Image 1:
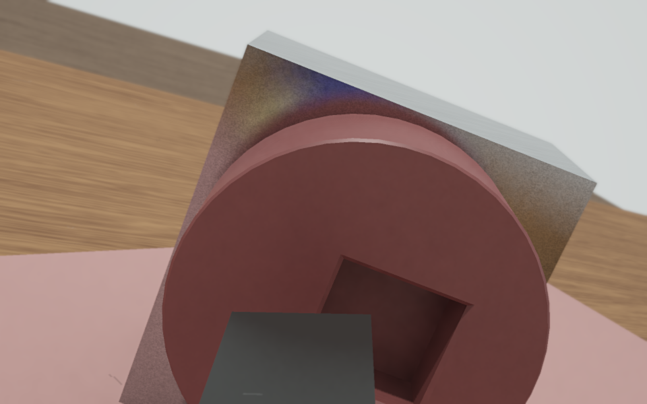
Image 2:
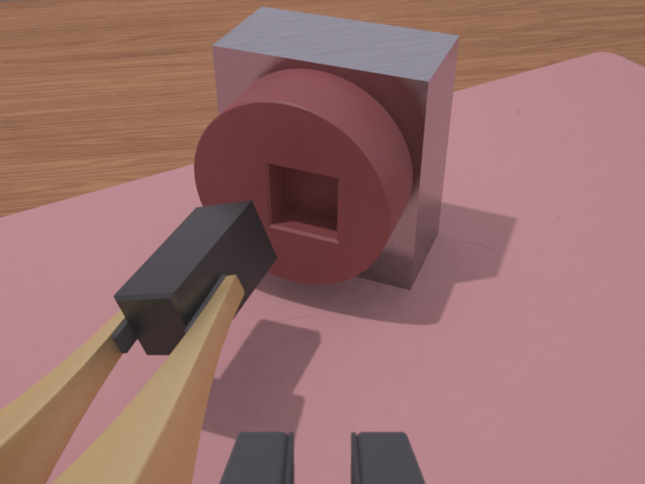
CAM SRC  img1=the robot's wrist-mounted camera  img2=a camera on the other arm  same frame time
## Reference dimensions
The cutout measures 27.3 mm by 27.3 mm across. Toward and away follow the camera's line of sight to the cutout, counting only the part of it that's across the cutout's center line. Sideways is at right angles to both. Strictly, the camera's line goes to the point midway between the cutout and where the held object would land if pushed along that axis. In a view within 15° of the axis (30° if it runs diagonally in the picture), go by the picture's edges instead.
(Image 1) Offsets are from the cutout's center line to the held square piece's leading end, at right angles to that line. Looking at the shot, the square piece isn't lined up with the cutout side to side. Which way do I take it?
Right
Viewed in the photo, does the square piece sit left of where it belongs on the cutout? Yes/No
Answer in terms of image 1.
Yes
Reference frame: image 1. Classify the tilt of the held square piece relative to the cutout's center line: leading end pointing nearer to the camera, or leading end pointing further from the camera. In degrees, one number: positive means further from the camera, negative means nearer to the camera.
0
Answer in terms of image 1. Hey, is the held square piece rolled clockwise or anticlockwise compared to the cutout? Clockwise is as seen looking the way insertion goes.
Anticlockwise
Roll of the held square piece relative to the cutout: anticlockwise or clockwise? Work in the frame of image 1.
Anticlockwise
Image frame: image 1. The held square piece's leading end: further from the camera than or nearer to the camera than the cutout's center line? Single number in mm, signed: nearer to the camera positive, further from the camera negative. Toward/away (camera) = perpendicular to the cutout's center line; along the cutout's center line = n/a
4.0
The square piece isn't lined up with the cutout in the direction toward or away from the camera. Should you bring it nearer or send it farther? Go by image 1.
Farther
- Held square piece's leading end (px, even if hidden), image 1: (301, 372)
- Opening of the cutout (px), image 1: (380, 340)
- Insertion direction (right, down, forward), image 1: [0.03, -0.27, 0.96]
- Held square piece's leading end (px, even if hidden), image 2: (238, 230)
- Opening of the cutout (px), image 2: (302, 203)
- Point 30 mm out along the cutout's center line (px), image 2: (268, 249)
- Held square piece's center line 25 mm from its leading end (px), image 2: (204, 271)
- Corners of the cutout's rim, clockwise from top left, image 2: (267, 165), (336, 180), (336, 241), (270, 225)
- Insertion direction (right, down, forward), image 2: [0.37, -0.56, 0.74]
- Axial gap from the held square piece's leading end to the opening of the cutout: 22.3 mm
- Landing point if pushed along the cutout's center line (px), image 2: (265, 198)
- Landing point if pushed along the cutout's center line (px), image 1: (308, 320)
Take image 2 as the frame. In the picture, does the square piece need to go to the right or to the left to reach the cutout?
It needs to go to the right.
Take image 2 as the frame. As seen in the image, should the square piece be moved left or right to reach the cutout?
Right
